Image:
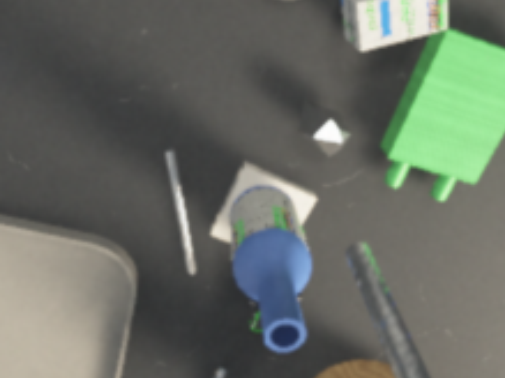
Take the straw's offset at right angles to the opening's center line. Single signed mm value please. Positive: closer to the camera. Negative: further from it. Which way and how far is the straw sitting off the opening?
40.6

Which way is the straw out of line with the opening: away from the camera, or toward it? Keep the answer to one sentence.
It is out of line toward the camera.

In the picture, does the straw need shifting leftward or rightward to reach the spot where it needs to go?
It needs shifting leftward.
